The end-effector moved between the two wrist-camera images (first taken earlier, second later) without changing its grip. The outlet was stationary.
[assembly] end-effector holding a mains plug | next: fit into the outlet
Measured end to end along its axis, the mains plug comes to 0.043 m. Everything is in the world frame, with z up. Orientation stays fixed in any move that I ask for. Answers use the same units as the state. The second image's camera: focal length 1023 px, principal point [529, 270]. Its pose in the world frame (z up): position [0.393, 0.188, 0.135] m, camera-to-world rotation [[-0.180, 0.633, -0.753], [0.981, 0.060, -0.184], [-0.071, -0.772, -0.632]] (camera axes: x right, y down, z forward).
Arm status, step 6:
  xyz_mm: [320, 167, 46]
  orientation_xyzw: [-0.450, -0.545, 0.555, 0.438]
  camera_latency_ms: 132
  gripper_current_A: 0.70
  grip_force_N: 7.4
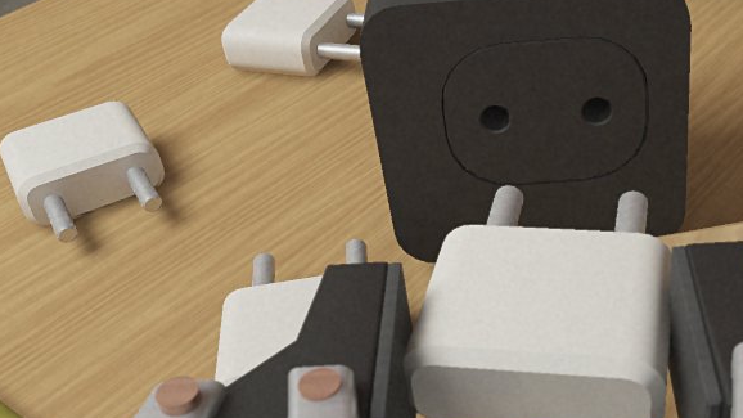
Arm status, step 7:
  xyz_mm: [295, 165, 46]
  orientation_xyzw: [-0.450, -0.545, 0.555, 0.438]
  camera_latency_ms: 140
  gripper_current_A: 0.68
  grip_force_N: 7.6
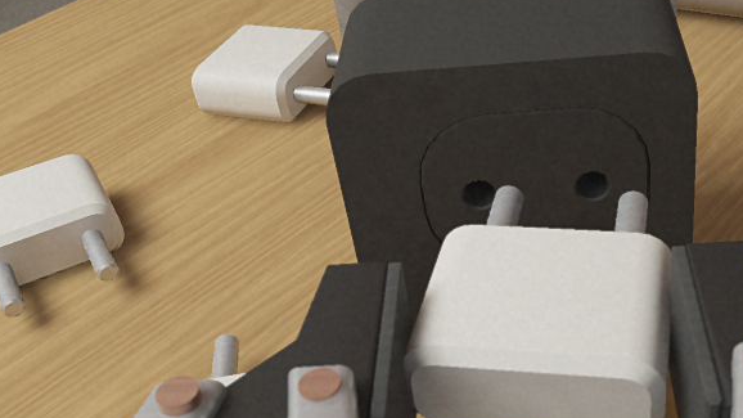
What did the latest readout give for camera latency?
140 ms
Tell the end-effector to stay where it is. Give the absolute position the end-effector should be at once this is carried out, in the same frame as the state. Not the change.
[295, 165, 46]
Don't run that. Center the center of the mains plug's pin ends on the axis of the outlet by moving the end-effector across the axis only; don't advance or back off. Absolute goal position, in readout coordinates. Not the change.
[296, 160, 39]
